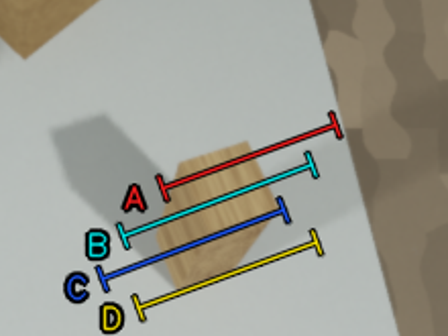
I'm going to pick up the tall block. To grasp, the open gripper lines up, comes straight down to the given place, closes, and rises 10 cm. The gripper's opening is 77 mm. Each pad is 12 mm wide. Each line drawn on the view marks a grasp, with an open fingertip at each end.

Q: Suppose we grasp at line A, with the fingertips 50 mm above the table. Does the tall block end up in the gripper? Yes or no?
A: No
